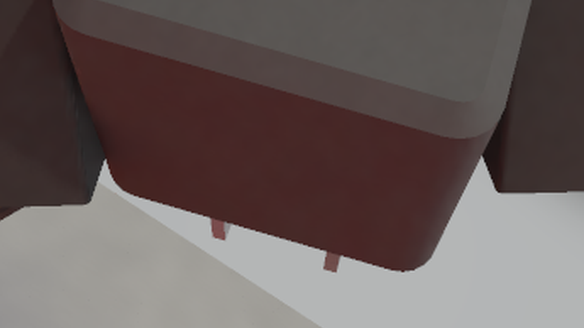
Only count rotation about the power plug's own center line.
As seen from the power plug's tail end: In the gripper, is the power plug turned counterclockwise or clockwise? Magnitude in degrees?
Clockwise, 18°
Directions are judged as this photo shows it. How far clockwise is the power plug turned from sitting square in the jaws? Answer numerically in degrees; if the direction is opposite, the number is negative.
18
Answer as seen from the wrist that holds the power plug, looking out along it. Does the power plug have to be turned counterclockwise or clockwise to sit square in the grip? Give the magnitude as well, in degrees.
Counterclockwise, 18°
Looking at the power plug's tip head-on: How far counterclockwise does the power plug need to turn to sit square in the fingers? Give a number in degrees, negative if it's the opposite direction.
-18
